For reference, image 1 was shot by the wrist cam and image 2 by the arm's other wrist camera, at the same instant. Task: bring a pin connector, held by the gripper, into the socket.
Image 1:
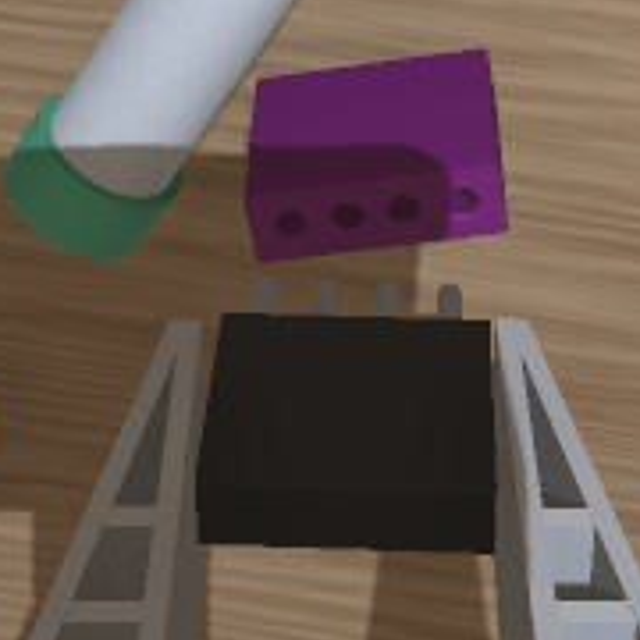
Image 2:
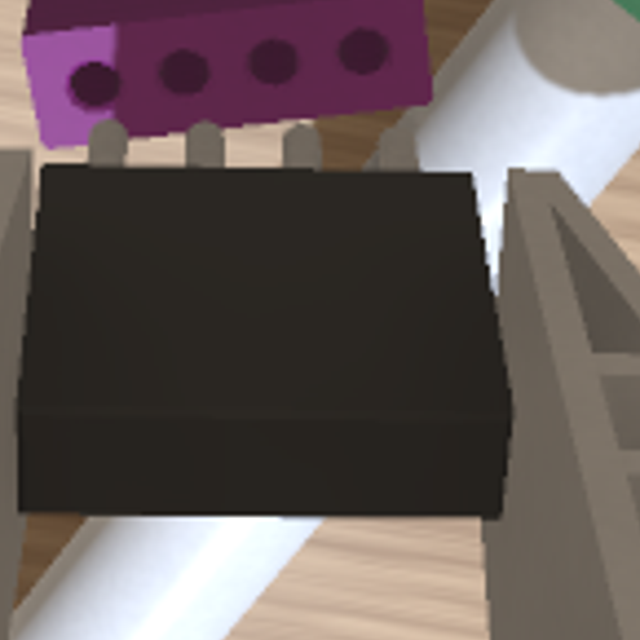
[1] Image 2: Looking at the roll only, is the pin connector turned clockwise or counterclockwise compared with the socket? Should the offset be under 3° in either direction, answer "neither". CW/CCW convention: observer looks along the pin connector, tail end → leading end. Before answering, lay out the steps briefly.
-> Across its leading end, its midline runs from [91, 135] to [413, 142]
Matched to the socket, that would run from [94, 158] to [413, 119]
So it's rolled about 10° clockwise
Final answer: clockwise
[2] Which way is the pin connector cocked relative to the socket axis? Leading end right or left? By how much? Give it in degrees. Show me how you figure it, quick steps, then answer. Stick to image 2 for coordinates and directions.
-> Leading end at [253, 138]
20 mm back along its center line: [261, 370]
If it were straight, that would be at [251, 351]
The difference has a component of 9.5 px right
At about 21.93 px/mm, that's 9.5 / 21.93 = 0.4 mm
Its tail end leans asin(0.4 / 20) = 1° that way, so its leading end points left
Final answer: 1° left
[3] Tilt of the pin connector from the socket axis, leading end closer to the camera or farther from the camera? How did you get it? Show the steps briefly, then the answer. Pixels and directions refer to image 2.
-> If it were straight, the pin connector would be seen about 29° from end-on
It's seen about 32° from end-on
Its tail end leans 32 - 29 = 3° farther from the camera, so its leading end points closer to the camera
Final answer: closer
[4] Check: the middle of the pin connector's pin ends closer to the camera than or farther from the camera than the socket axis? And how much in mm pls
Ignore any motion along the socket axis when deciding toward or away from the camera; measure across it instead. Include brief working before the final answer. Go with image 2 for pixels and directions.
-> Image 2: leading end at [253, 138], socket at [228, 70]
Image 1: leading end at [358, 290], socket at [375, 214]
Let g be the gap along the axis, d the offset away from image 2's camera, and s the offset to the right in image 2
s ≈ 1.4 mm
In image 2 it looks 3.6 mm out along the axis: 0.46 g + 0.89 d - 0.01 s = 3.6
In image 1 it looks 6.3 mm out along the axis: 0.6 g - 0.8 d + 0.02 s = 6.3
Solving: g = 9.4 mm, d = -0.8 mm
Final answer: 0.8 mm closer
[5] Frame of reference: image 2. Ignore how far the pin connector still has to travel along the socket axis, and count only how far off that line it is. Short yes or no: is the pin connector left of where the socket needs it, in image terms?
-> No
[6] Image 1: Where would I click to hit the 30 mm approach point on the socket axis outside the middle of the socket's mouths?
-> [373, 461]
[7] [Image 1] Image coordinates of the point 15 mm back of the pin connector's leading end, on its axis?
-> [351, 408]
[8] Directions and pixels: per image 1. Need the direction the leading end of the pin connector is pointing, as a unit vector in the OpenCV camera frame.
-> [0.05, -0.39, 0.92]
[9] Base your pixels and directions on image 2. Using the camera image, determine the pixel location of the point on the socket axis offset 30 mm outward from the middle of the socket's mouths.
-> [221, 374]
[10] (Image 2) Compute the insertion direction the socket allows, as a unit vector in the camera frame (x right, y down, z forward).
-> [-0.02, -0.51, 0.86]
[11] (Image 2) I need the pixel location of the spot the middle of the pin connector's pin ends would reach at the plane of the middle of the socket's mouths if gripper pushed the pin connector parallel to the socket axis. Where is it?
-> [253, 58]
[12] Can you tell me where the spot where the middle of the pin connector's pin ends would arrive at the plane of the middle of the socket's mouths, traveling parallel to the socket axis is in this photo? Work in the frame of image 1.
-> [360, 222]
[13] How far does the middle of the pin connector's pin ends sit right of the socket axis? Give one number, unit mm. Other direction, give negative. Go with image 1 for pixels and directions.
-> -1.4
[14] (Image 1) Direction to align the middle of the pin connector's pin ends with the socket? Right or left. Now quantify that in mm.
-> 1.4 mm right
